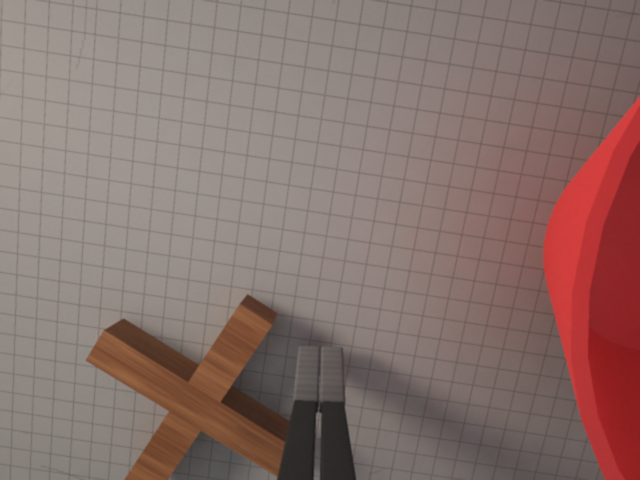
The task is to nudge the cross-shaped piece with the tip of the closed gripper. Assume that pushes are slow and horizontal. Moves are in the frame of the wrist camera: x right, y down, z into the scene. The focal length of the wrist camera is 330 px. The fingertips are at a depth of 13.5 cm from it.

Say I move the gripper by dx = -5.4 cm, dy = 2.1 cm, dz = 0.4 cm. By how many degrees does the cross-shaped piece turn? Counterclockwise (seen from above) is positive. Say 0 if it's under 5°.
0

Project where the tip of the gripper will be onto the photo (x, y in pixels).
(191, 399)

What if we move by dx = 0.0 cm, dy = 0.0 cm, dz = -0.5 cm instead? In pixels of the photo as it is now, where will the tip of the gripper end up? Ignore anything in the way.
(320, 356)

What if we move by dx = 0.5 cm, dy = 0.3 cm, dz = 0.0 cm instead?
(332, 358)
